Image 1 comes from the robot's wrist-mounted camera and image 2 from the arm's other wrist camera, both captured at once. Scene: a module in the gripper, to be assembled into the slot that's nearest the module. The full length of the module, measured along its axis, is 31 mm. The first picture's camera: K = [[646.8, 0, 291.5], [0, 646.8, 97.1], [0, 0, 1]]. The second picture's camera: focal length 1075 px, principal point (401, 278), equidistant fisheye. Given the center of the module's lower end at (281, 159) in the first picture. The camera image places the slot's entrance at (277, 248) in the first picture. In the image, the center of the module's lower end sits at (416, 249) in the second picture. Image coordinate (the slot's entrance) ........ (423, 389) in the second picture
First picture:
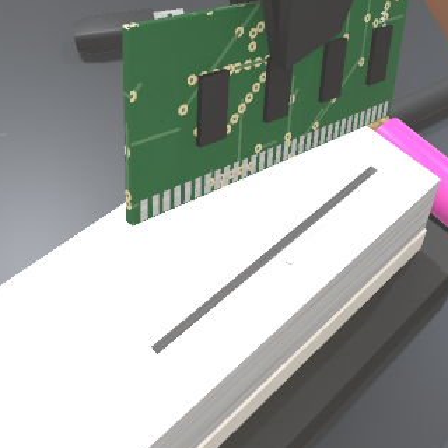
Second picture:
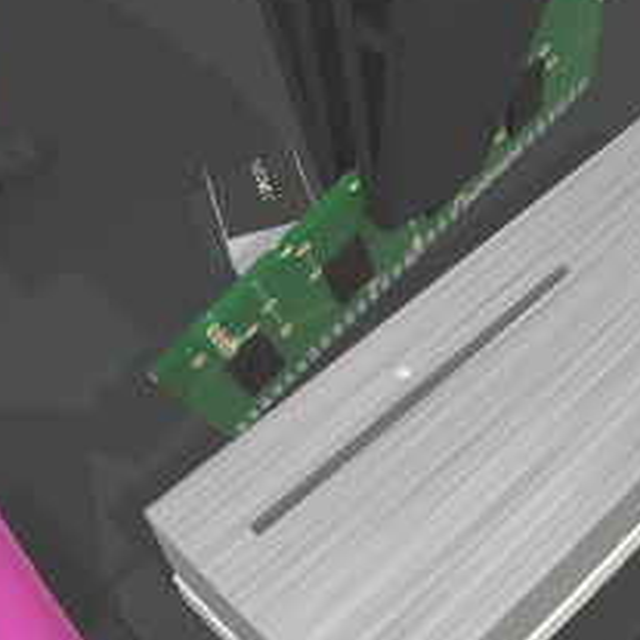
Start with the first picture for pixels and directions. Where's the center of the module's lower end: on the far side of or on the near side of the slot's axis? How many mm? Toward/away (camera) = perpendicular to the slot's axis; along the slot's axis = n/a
0.1 mm to the near side

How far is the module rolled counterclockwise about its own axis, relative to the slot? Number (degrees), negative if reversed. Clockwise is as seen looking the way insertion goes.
0

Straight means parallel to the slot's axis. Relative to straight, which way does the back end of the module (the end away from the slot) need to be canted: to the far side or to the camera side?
Camera side

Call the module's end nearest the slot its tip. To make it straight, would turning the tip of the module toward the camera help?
No

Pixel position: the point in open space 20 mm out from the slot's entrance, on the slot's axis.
(279, 192)

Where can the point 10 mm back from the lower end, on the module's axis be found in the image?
(286, 109)

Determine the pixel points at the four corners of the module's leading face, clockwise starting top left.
(132, 219), (380, 114), (386, 117), (138, 224)

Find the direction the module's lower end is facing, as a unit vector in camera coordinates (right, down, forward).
[-0.09, 0.91, 0.40]

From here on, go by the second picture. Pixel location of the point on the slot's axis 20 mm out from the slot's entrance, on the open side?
(419, 302)

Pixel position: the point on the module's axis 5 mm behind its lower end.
(413, 234)

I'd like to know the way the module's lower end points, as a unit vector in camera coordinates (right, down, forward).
[0.09, 0.32, 0.94]

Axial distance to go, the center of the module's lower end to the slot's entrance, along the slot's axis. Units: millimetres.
30.2 mm

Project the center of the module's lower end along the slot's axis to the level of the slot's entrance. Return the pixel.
(422, 389)

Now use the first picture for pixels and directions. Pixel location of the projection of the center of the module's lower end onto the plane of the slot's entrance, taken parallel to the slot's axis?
(277, 249)
